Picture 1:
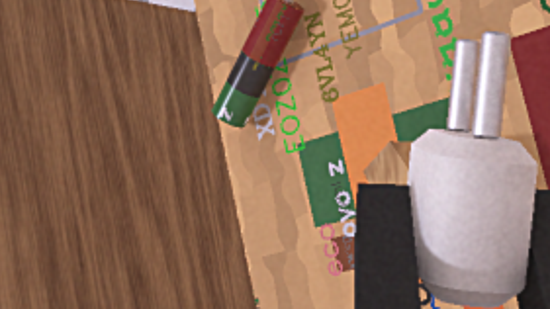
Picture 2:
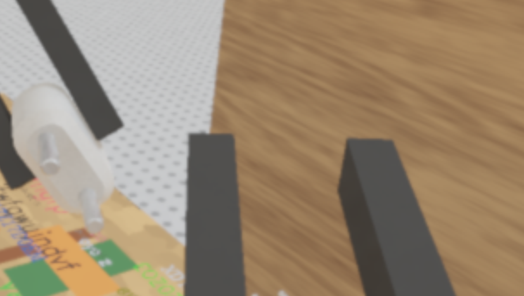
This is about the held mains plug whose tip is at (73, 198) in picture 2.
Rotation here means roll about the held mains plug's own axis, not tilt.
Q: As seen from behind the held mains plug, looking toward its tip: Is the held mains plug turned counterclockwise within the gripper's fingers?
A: no
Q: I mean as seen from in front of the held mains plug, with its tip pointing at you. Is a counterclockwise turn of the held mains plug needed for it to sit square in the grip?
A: no
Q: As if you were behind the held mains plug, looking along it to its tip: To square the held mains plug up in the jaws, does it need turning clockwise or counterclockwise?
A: counterclockwise
